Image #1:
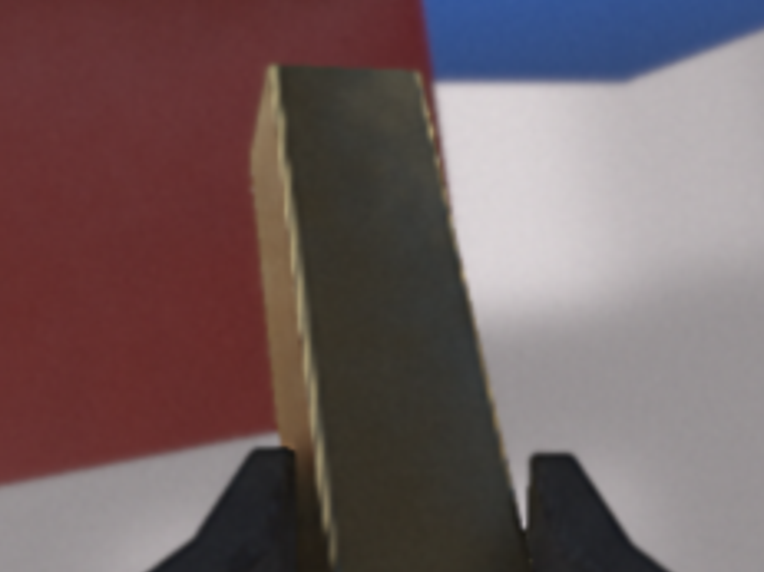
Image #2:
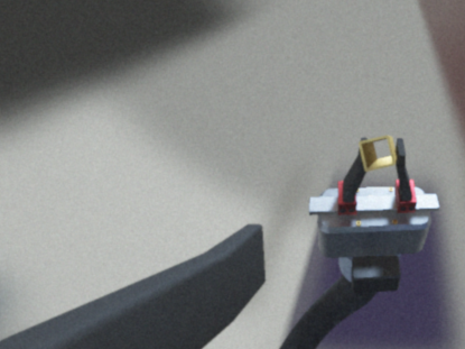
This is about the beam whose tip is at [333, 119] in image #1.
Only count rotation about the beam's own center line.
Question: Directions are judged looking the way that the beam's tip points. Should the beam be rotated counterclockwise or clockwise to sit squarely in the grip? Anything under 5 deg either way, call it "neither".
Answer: counterclockwise

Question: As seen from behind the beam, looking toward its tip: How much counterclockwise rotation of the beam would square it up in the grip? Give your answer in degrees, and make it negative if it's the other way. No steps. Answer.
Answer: 14
